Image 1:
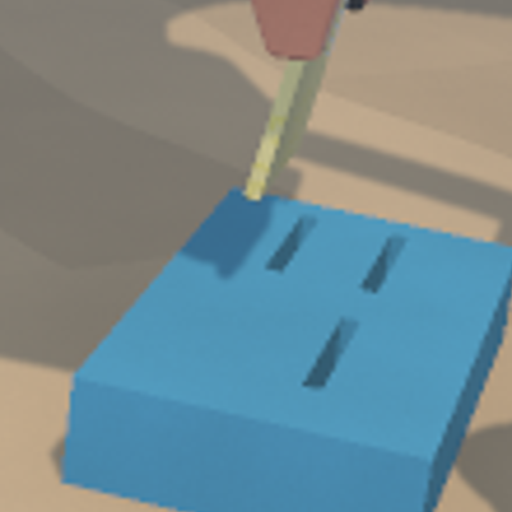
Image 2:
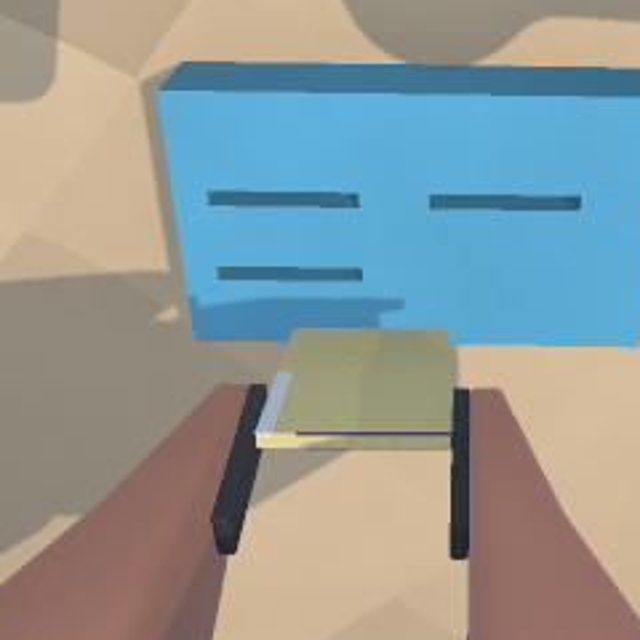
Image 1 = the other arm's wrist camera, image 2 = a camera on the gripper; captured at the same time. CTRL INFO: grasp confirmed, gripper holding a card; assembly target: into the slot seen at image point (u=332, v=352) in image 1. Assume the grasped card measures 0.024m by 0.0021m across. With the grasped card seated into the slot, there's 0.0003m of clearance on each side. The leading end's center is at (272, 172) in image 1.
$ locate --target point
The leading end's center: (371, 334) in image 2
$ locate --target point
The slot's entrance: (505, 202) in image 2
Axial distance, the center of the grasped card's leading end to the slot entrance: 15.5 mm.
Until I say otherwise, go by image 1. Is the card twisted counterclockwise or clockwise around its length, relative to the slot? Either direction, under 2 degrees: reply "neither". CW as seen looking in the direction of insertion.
neither
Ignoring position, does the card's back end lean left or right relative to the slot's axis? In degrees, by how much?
10 degrees right
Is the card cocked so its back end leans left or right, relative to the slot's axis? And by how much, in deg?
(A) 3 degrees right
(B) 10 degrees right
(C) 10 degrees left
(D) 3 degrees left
B
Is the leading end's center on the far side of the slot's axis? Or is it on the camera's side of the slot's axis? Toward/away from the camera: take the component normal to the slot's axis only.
Far side
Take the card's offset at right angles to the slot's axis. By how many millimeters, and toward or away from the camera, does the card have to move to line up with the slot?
23.1 mm toward the camera.
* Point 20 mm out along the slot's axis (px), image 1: (354, 211)
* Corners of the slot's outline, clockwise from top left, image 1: (342, 317), (361, 321), (322, 390), (301, 385)
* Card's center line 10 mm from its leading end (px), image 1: (293, 108)
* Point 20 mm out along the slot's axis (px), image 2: (511, 263)
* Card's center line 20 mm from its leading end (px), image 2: (361, 395)
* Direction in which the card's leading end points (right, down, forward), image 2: [-0.01, -0.33, 0.94]
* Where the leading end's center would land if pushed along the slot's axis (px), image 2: (379, 283)
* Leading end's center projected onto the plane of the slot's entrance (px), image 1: (257, 274)
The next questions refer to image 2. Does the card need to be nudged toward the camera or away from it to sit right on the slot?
Toward it
